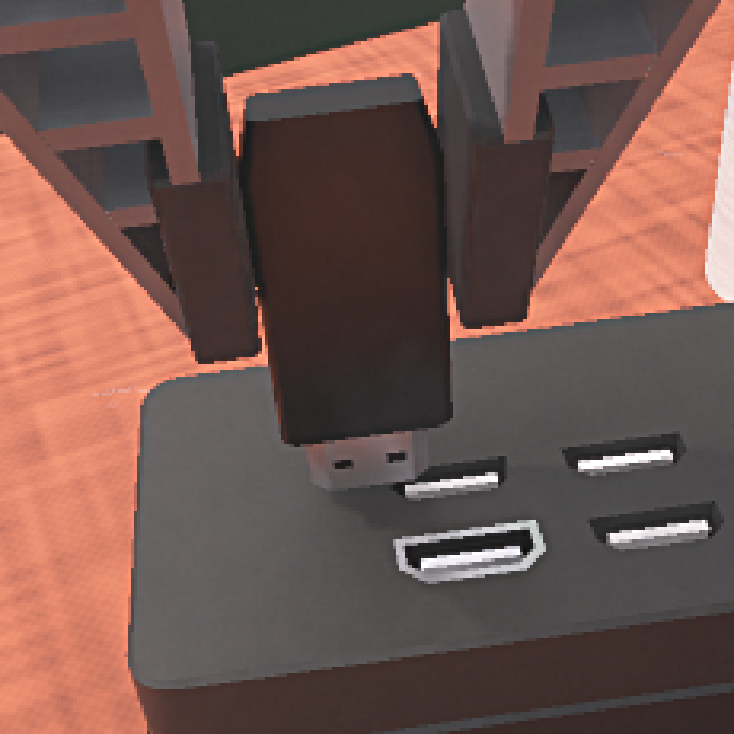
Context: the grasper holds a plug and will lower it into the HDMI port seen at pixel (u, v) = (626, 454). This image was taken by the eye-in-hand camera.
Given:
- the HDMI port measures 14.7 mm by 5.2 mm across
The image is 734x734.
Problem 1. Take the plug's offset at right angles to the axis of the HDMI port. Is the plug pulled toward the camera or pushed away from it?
pulled
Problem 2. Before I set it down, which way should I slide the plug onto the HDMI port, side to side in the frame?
Right
